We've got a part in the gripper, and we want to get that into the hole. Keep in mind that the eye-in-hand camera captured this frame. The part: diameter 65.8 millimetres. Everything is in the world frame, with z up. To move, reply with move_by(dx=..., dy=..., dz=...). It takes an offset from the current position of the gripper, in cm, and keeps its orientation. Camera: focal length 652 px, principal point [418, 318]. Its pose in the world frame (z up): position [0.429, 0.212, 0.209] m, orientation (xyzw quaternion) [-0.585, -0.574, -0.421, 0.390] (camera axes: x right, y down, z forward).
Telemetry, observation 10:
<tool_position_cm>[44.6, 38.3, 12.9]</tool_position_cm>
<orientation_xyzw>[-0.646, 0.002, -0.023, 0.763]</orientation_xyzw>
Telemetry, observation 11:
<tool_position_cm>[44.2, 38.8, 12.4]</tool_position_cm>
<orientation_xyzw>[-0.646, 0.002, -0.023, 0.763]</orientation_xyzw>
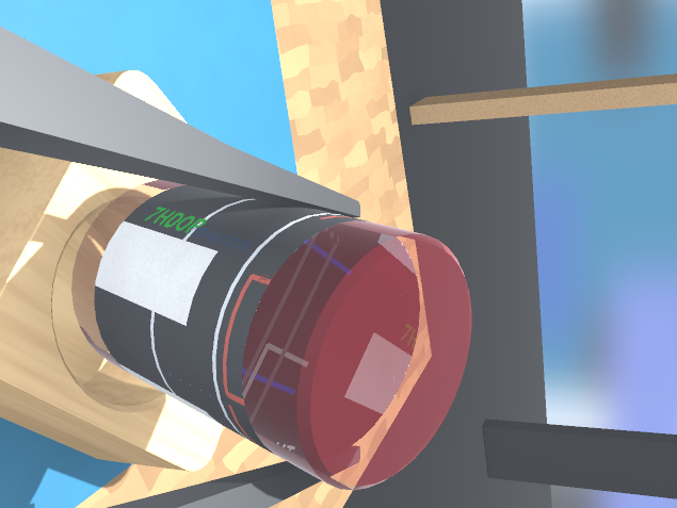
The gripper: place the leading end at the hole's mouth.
move_by(dx=0.9, dy=0.2, dz=-1.2)
